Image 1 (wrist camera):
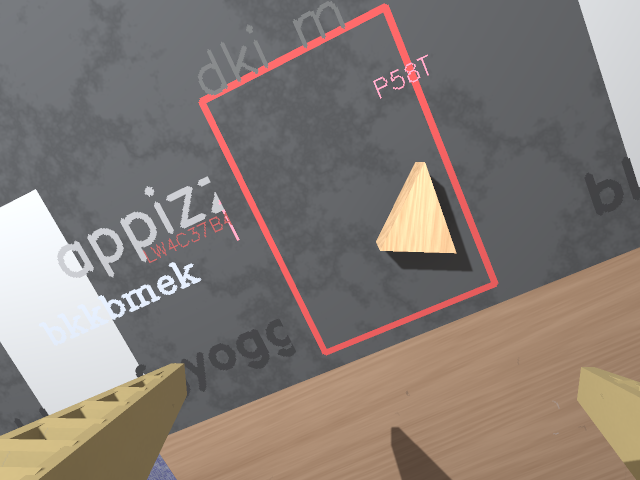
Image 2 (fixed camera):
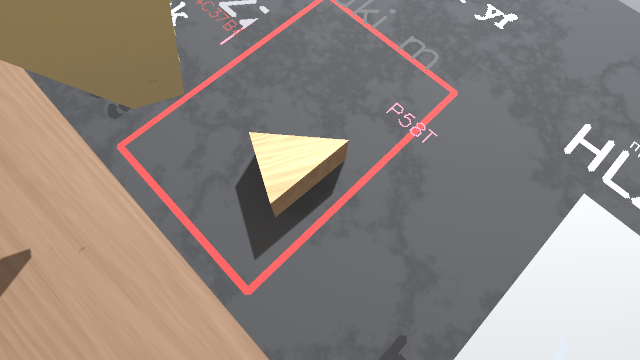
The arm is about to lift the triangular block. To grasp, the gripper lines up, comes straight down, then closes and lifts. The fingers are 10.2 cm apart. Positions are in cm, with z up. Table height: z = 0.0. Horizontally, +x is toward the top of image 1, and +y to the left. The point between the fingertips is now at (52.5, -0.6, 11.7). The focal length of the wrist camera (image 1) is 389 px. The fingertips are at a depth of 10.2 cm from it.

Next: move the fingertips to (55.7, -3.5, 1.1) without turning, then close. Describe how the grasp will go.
It's held firmly, and lifts cleanly.

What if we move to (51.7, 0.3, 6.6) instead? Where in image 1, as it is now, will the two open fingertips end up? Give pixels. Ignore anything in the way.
(215, 328) and (472, 329)

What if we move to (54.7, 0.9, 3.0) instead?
(220, 237) and (437, 235)

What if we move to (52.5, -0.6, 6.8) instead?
(234, 310) and (500, 310)

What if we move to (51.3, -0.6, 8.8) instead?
(220, 367) and (521, 370)

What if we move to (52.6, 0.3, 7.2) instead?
(207, 311) and (479, 312)
